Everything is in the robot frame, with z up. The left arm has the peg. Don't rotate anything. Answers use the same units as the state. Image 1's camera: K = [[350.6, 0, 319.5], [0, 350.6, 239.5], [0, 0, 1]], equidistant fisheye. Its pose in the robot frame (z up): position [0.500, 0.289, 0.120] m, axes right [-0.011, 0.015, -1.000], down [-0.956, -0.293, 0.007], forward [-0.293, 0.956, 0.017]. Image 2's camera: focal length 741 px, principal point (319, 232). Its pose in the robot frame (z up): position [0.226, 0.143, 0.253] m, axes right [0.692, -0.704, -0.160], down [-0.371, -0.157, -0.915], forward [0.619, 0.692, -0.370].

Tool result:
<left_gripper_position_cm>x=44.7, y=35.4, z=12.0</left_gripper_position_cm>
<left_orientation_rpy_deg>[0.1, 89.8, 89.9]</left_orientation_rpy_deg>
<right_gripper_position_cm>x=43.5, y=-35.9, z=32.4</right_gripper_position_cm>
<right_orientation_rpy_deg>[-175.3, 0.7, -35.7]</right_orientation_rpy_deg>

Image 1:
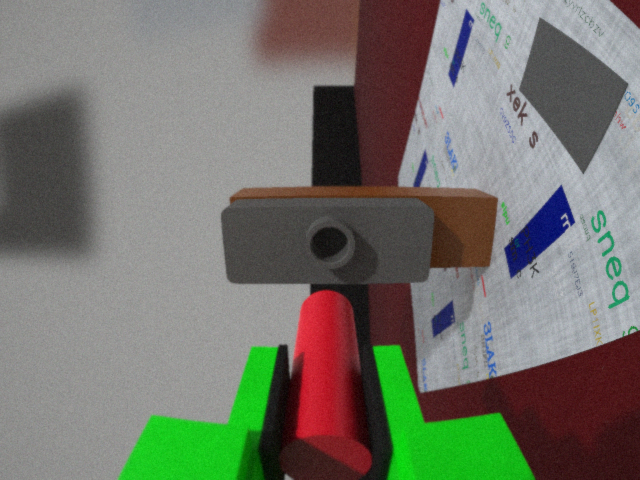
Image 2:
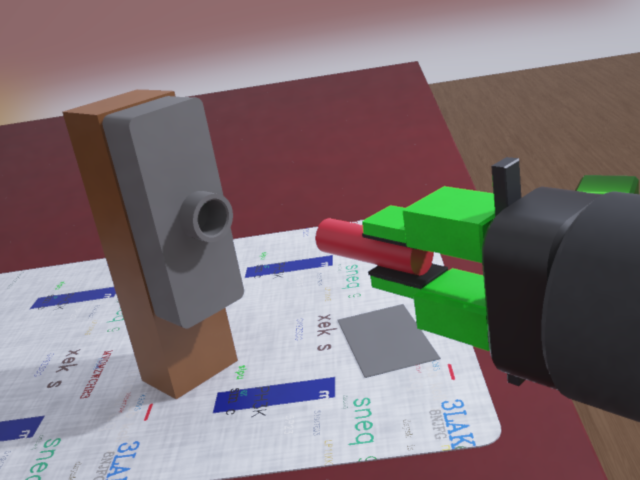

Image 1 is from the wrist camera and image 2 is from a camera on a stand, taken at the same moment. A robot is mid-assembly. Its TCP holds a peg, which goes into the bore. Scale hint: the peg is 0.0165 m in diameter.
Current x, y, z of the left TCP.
x=44.7, y=35.4, z=12.0
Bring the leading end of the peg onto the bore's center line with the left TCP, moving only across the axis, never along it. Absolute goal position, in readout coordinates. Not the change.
x=44.2, y=35.4, z=11.8
